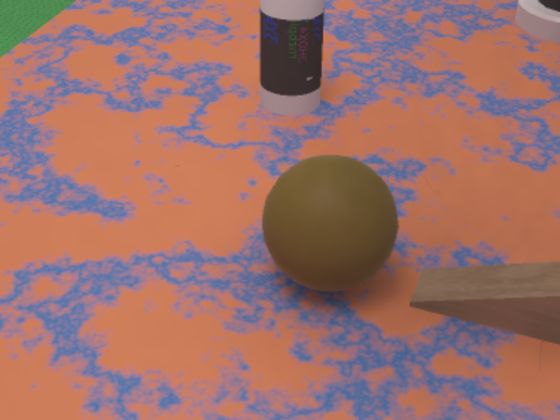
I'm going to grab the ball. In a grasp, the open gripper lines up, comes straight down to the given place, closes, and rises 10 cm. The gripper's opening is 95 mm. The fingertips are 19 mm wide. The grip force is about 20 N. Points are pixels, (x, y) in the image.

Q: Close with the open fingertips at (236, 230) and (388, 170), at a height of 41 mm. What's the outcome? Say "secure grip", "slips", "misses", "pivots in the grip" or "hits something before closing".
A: secure grip
